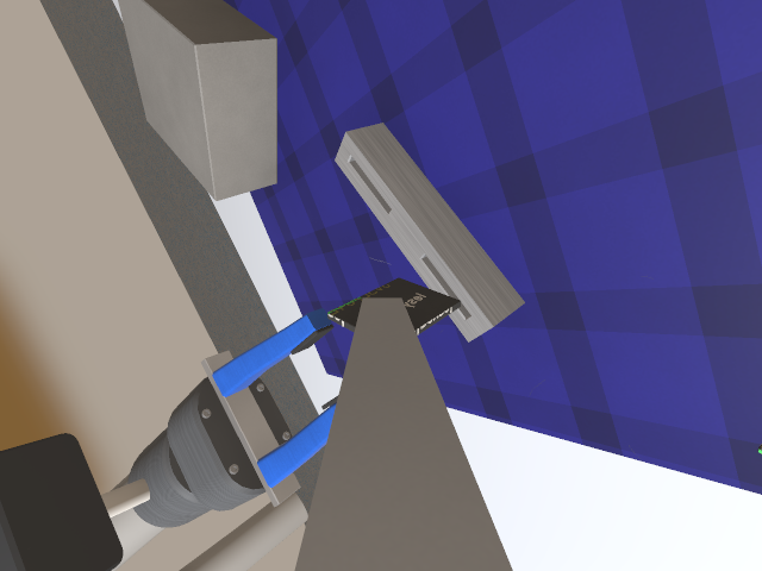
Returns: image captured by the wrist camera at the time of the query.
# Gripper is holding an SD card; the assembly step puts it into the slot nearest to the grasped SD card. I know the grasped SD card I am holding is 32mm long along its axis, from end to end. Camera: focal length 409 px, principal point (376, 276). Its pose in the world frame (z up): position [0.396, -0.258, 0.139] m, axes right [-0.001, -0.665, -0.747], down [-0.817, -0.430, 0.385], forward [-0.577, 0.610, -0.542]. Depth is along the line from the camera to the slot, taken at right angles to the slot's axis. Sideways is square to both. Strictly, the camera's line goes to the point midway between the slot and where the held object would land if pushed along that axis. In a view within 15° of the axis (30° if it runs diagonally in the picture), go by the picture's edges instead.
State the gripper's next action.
Swing the SD card's rear end 9° away from the camera, pivoting on its leading end. Turn it 39° clockwise, as seen from its rear end. Move the SD card 1.4 mm down in the image and 3.0 mm away from the camera. Then guide it straight in.
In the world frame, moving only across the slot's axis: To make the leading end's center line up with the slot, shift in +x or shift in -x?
-x
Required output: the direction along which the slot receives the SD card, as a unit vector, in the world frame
[0.00, 0.00, -1.00]
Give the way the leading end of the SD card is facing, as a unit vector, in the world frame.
[-0.14, 0.09, -0.99]
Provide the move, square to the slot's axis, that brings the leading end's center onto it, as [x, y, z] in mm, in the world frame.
[-3.2, 0.8, 0.0]
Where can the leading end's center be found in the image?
(428, 291)
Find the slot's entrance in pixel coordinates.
(444, 286)
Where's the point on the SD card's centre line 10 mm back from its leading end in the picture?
(408, 302)
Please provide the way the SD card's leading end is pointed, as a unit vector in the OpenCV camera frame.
[0.68, -0.31, 0.67]
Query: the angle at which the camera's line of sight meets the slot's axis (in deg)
50°
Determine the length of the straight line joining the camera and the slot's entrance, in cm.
13.9 cm
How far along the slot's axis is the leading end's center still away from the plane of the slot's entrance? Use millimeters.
9.2 mm
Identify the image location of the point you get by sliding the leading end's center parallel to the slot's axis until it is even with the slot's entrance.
(447, 279)
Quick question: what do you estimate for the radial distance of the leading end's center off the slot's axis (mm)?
3.3 mm
